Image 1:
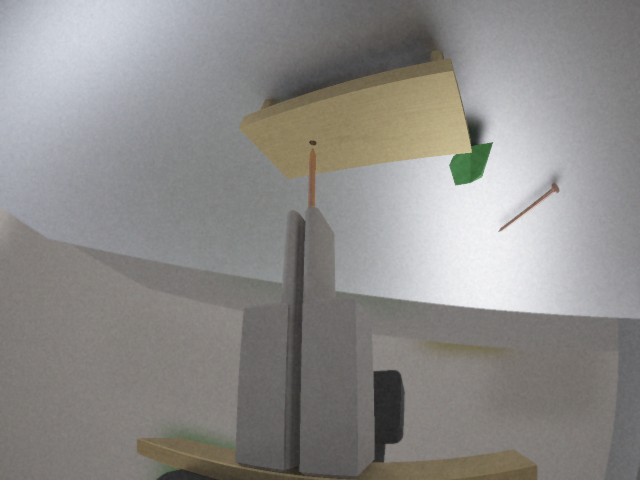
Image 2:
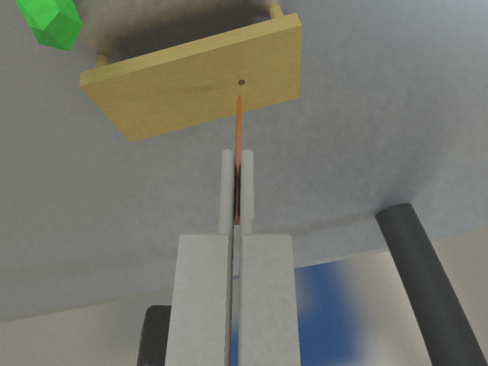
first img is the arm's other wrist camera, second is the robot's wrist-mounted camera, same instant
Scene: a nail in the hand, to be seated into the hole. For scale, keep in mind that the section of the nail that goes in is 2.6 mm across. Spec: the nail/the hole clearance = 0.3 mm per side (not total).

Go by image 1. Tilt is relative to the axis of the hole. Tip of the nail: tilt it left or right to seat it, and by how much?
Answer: Right by 10°
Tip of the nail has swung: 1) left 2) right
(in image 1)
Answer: 1
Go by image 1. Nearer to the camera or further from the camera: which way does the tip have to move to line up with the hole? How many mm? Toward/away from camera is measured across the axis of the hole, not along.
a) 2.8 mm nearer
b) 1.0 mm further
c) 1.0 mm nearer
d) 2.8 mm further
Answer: d
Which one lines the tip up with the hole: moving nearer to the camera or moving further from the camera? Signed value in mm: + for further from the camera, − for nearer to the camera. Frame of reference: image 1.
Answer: 2.8
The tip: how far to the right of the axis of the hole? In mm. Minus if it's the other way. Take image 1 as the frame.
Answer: 0.6
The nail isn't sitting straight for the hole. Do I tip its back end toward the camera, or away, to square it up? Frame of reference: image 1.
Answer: Away
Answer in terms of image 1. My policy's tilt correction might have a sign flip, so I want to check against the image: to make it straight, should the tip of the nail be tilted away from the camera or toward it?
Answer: The tip should be tilted toward the camera.
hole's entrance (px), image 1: [312, 142]
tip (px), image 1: [312, 148]
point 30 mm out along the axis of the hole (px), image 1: [295, 201]
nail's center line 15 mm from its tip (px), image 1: [312, 176]
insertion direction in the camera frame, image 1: [0.20, -0.90, 0.39]
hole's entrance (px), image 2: [241, 82]
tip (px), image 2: [239, 95]
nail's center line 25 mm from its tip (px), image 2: [238, 141]
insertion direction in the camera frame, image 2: [-0.20, -0.87, 0.45]
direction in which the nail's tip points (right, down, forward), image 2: [0.01, -0.89, 0.46]
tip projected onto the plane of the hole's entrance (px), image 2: [237, 86]
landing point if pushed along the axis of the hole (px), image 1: [315, 139]
